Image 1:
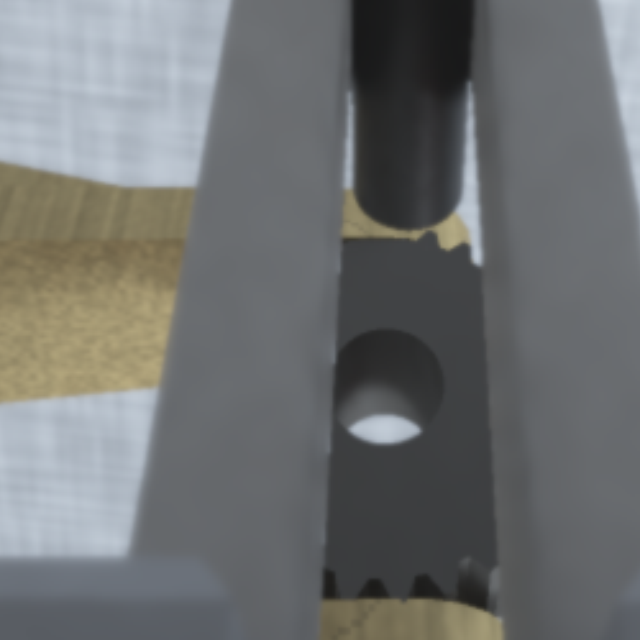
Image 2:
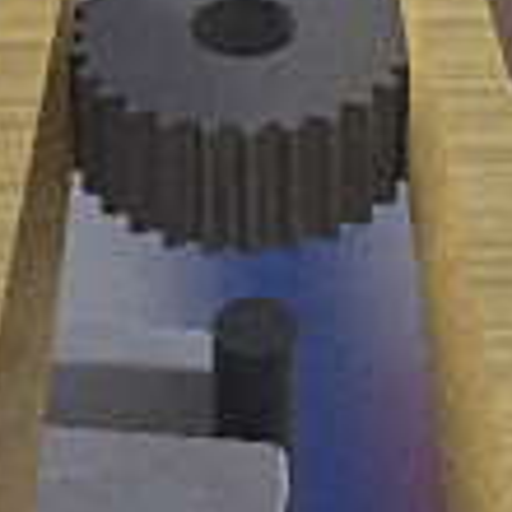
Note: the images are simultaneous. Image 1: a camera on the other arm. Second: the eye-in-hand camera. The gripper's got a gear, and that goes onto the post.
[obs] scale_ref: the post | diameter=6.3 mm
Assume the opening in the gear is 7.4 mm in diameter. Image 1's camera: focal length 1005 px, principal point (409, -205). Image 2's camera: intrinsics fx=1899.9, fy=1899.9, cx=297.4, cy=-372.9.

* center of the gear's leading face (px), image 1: (385, 382)
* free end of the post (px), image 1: (408, 183)
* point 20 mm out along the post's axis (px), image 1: (402, 400)
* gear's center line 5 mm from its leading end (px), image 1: (384, 430)
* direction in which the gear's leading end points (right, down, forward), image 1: [0.02, -0.89, -0.45]
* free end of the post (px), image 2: (254, 325)
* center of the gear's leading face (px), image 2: (245, 141)
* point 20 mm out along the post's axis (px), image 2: (254, 95)
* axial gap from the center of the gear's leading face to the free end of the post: 17.0 mm
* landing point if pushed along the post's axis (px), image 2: (246, 336)
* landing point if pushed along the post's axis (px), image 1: (387, 193)

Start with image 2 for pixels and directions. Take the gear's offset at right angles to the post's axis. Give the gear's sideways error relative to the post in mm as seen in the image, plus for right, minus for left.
-0.6 mm

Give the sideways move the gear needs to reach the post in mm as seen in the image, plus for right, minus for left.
+0.6 mm

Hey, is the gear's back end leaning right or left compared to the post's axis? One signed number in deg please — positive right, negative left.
-1

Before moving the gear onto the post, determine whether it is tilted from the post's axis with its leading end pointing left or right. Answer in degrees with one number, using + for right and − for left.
1

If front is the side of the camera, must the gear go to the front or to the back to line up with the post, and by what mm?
To the back, 1.2 mm.
